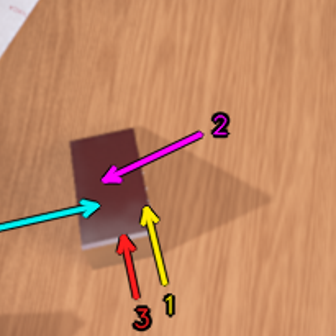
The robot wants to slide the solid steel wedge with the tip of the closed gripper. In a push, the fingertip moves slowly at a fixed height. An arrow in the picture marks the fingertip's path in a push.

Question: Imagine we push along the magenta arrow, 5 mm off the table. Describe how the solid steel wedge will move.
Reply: It slides, and turns counterclockwise by about 40° (seen from above).
